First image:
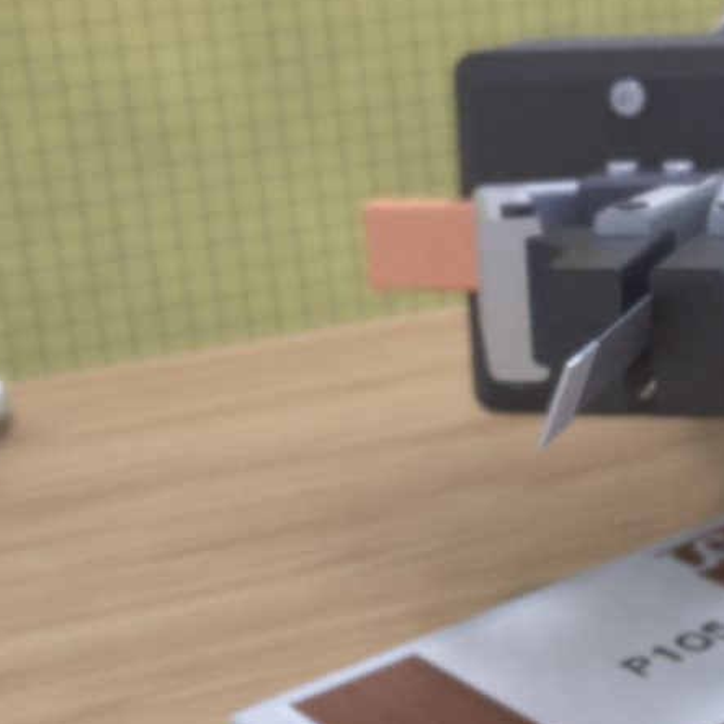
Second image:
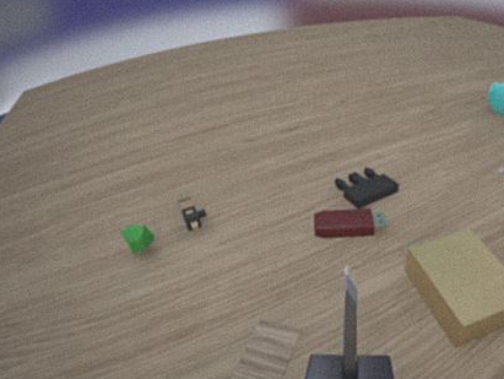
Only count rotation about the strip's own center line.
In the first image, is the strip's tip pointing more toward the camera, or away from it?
Toward
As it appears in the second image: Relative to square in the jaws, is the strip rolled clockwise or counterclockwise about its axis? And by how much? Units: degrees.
23° counterclockwise
